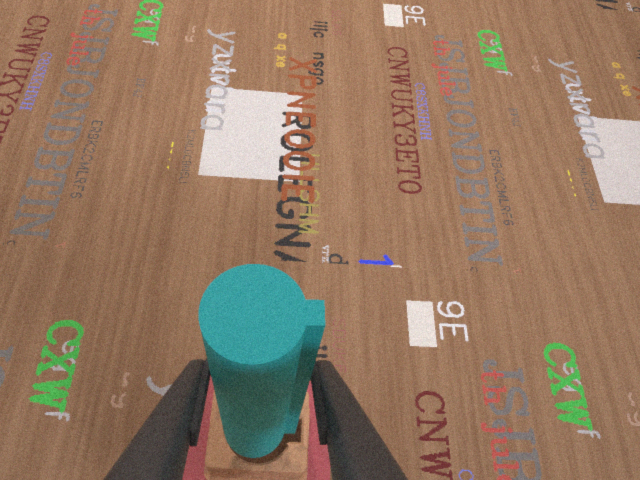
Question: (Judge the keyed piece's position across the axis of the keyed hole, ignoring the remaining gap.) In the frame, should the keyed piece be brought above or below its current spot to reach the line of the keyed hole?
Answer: Above

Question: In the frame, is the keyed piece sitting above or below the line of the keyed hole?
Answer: Below

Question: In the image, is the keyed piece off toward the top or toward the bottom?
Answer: Bottom

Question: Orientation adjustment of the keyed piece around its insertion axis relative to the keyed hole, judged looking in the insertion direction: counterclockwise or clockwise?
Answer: clockwise

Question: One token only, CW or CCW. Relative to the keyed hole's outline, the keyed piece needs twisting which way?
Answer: CW

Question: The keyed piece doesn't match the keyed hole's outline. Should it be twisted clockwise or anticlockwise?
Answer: clockwise

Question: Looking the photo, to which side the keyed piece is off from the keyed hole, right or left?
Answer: Left
